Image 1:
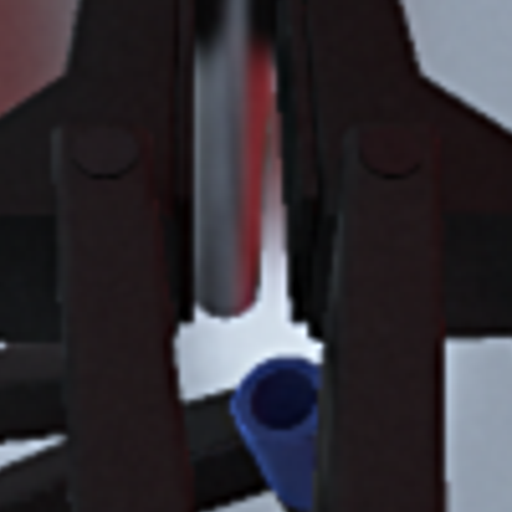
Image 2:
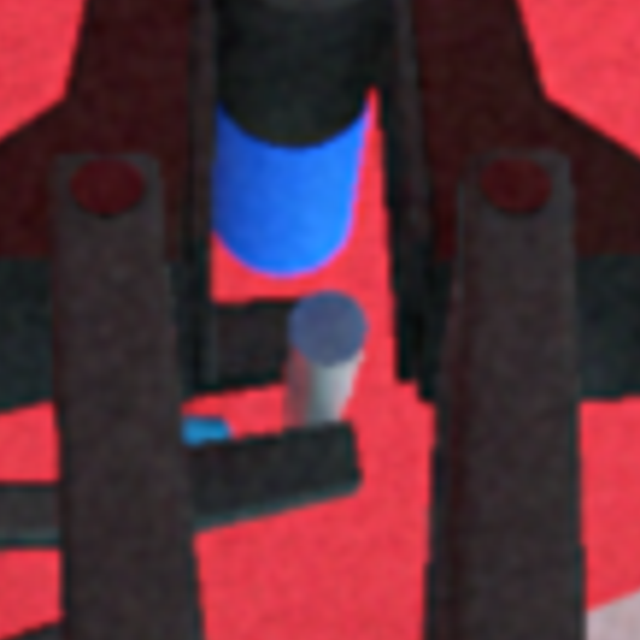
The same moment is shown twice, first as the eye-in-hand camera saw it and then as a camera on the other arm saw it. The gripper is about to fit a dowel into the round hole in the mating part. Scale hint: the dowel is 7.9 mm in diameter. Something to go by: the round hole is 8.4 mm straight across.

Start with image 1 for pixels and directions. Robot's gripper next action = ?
Tilt the dowel's tail end 15° to the left, pivoting on its tip. Move the dowel 1.0 mm to the right and 5.9 mm toward the viewer. Then slide it straight in.
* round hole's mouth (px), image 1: (283, 399)
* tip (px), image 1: (225, 290)
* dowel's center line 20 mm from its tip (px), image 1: (228, 178)
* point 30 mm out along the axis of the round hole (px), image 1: (228, 275)
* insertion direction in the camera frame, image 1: [0.23, 0.63, 0.74]
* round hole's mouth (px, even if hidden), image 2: (281, 215)
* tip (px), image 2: (329, 327)
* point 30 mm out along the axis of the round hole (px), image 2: (268, 357)
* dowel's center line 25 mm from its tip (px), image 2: (320, 371)
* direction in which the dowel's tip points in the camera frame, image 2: [-0.01, -0.37, -0.93]
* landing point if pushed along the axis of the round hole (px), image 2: (343, 236)
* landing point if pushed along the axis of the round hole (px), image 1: (258, 364)
